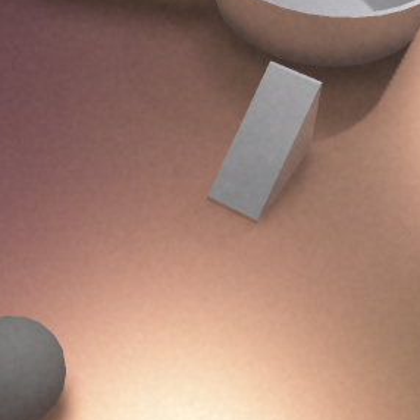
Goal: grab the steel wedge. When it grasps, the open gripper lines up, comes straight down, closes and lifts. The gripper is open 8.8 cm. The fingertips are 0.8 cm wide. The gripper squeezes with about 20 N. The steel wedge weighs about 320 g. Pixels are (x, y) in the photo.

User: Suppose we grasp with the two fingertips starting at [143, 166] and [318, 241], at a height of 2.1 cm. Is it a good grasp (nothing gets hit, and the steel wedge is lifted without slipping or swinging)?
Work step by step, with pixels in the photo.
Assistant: Way in: clear.
Between the pads: nothing. They close 2.8 cm to the side of it.
Answer: No.
